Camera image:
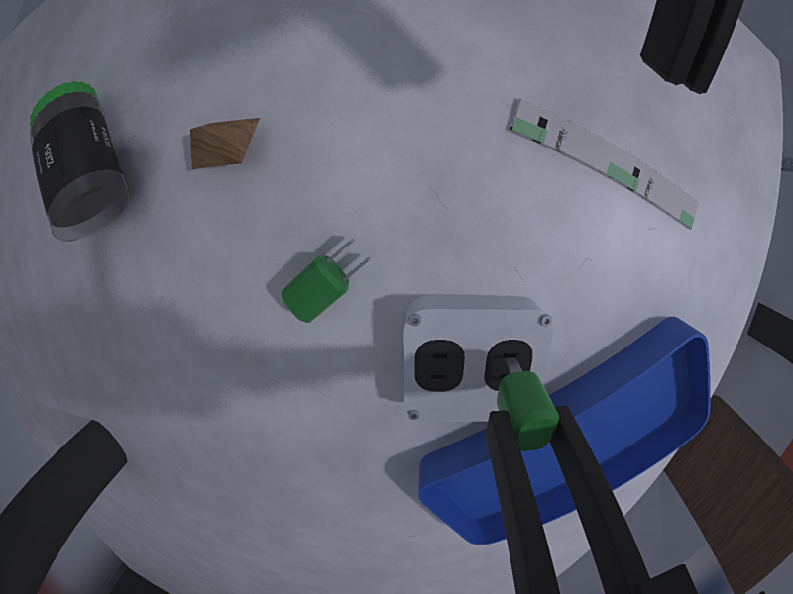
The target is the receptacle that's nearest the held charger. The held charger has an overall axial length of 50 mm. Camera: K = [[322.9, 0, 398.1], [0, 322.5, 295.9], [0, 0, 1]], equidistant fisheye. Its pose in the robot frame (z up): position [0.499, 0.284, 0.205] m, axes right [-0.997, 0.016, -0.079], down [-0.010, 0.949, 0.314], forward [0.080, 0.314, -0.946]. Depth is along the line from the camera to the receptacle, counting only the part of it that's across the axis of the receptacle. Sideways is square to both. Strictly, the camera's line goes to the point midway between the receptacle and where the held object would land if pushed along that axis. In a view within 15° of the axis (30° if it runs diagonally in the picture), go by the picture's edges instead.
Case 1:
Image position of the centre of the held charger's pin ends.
[508, 368]
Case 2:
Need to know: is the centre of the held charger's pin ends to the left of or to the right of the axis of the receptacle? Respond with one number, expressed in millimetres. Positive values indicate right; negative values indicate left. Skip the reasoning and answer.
-0.7
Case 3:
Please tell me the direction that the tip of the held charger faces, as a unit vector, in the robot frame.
[0.03, -0.05, -1.00]
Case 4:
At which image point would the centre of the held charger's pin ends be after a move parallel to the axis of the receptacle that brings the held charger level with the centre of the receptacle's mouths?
[507, 366]
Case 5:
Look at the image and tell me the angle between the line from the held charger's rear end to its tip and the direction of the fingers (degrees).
0
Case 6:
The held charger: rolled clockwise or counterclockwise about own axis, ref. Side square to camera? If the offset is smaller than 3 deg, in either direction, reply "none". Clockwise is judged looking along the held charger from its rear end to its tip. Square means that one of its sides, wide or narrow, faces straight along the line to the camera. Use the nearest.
Clockwise
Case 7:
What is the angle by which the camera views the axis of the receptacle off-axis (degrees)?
34
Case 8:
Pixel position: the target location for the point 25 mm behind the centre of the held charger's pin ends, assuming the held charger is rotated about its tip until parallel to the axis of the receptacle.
[519, 396]
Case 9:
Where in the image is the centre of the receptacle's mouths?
[508, 366]
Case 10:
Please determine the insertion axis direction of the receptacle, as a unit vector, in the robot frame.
[0.00, 0.00, -1.00]
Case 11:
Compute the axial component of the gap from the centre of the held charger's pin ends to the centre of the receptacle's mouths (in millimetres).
2.3
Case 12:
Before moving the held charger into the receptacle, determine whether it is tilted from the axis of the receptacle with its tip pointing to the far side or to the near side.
Near side
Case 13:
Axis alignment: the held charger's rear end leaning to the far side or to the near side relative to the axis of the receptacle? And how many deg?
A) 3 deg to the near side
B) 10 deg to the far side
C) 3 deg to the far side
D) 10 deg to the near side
C
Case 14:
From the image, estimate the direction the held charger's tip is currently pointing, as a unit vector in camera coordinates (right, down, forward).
[0.05, -0.36, 0.93]
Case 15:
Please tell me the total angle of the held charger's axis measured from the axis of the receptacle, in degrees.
3
